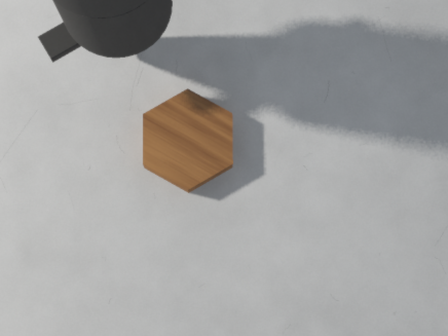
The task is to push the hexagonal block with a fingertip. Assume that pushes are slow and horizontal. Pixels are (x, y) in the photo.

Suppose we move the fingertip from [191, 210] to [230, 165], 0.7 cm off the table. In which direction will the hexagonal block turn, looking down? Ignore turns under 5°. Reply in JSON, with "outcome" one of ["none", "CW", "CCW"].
{"outcome": "CCW"}
